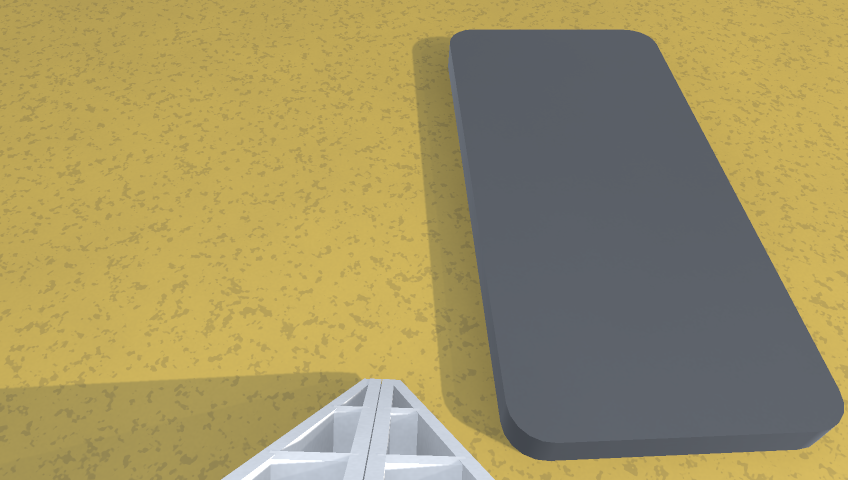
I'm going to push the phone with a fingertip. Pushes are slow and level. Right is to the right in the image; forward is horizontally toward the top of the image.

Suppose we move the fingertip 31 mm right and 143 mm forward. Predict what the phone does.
It slides, and turns clockwise by about 10° (seen from above).
